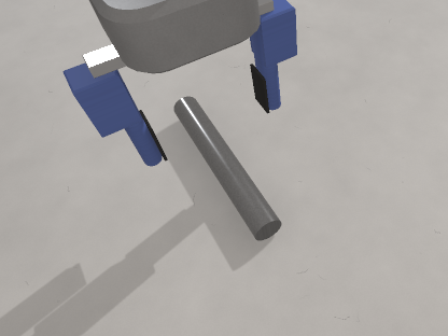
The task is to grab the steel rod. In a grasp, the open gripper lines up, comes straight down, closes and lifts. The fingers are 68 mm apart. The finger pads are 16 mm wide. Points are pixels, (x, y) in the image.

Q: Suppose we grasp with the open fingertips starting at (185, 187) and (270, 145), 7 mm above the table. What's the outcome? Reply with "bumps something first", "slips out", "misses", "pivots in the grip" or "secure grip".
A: secure grip
